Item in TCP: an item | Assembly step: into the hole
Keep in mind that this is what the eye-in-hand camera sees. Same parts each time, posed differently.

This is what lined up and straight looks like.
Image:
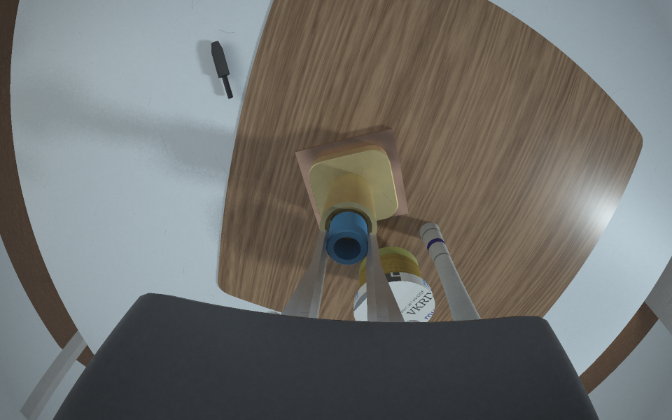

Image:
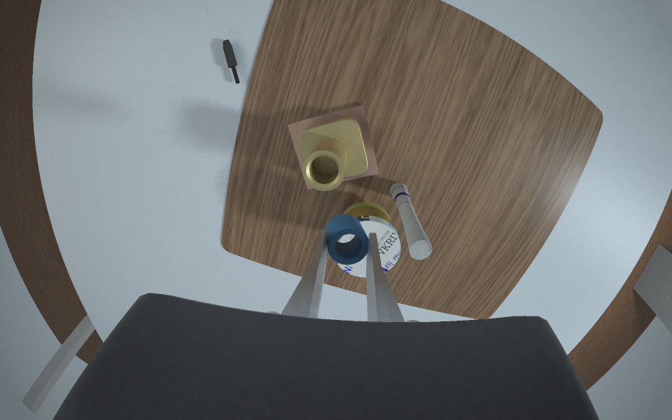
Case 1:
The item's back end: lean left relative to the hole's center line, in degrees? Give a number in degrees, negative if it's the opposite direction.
-7

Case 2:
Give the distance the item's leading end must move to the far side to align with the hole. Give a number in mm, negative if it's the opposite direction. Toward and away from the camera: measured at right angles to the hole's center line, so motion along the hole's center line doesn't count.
-11
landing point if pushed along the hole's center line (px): (347, 190)

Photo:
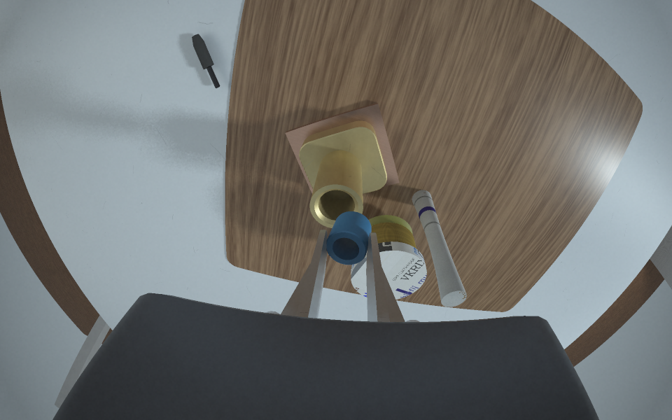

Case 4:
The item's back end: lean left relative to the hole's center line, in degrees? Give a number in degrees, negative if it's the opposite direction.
10

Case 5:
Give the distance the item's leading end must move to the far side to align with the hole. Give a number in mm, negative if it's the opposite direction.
-1
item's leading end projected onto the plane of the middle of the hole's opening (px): (353, 210)

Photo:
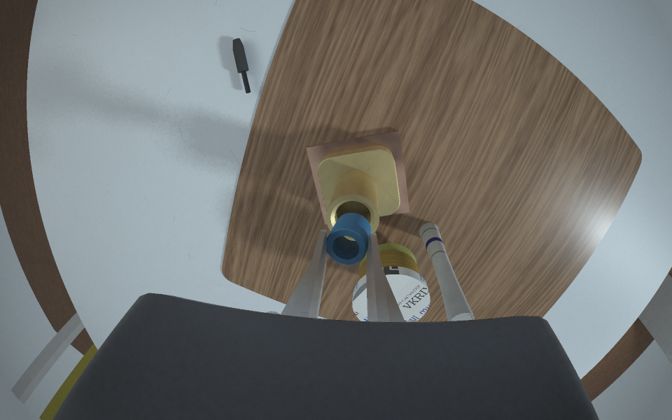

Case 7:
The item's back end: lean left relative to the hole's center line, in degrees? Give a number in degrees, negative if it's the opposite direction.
7

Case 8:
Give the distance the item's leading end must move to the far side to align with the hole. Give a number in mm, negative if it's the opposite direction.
0
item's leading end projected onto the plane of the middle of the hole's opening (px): (353, 219)

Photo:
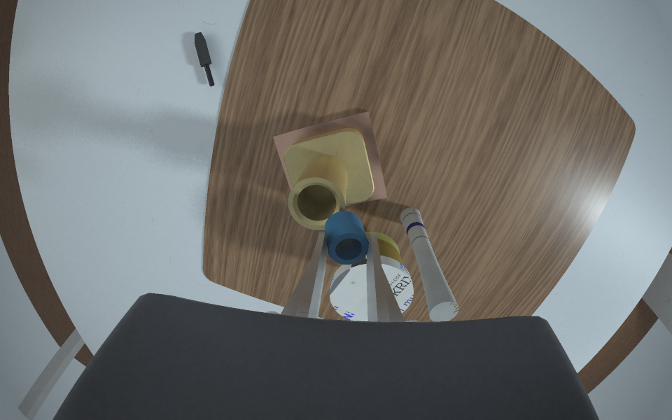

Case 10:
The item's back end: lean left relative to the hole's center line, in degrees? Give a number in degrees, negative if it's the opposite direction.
-11

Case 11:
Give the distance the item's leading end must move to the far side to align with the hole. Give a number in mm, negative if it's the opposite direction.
-7
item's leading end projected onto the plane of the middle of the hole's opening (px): (343, 223)

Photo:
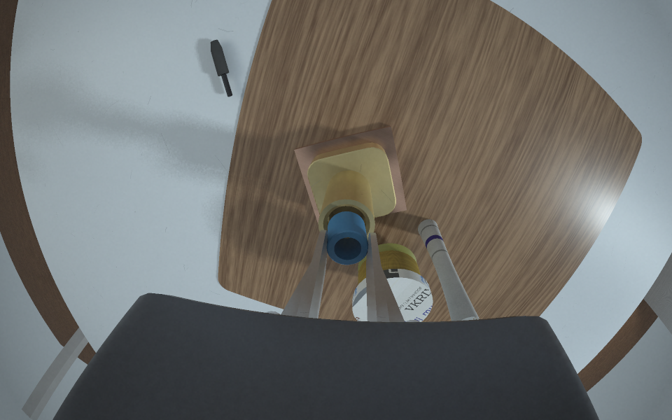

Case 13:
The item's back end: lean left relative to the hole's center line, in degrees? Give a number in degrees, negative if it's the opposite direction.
-4

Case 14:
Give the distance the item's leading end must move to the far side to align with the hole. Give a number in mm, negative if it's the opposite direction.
0
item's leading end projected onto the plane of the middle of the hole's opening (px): (346, 225)

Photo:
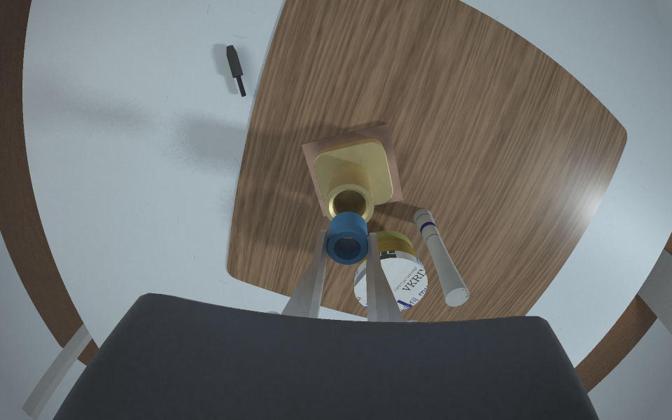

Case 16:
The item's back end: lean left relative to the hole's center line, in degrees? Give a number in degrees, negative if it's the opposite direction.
0

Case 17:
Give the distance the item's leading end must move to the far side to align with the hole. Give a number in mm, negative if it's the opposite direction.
0
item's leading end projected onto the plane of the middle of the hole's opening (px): (349, 207)

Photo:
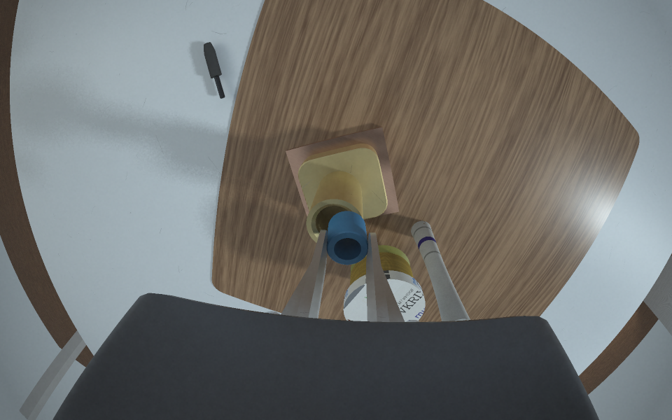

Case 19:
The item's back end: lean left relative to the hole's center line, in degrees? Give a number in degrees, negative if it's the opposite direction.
-3
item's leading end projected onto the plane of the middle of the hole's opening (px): (347, 226)
